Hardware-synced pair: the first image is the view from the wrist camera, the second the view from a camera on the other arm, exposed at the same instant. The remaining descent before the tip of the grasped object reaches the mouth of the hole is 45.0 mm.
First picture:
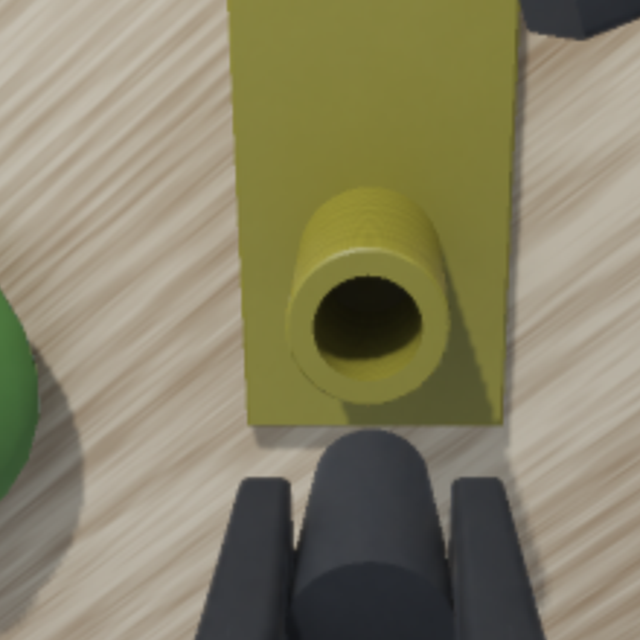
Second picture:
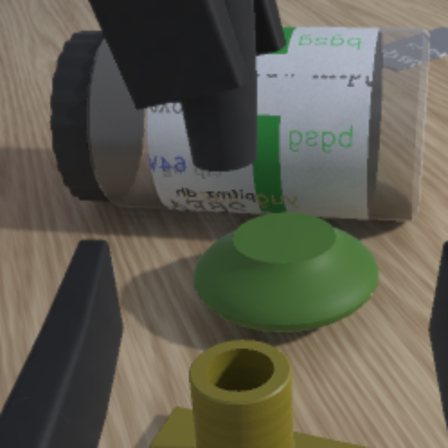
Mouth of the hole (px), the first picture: [367, 329]
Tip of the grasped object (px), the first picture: [371, 481]
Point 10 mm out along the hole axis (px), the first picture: [367, 357]
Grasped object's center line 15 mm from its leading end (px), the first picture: [370, 560]
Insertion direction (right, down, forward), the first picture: [0.04, -0.46, 0.89]
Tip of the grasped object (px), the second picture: [224, 158]
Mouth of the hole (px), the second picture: [239, 369]
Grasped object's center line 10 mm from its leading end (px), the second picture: [218, 100]
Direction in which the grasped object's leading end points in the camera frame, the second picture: [0.08, 0.84, 0.53]
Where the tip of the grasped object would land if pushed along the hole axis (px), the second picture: [239, 372]
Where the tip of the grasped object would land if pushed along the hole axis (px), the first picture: [374, 326]
